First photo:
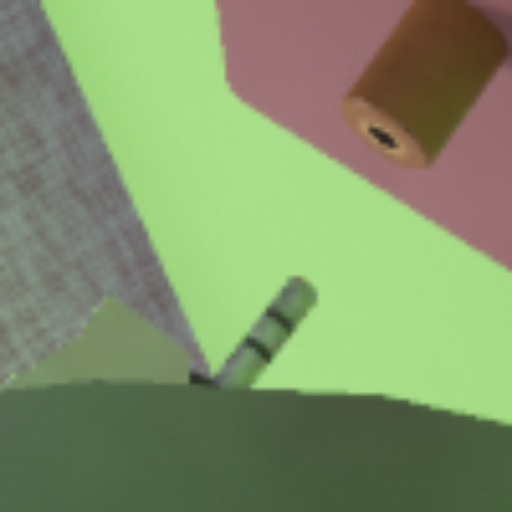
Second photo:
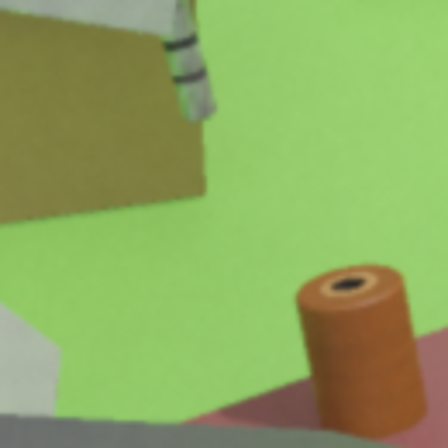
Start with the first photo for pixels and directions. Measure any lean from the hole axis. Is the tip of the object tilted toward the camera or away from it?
away
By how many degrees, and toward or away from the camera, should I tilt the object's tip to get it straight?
4 degrees, toward the camera.
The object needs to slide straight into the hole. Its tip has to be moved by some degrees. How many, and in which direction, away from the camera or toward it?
4 degrees, toward the camera.
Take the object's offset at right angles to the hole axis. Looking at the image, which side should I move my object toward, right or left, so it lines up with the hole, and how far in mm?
Left, 2 mm
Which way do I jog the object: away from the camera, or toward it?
away
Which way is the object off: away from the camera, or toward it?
toward
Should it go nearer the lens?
No
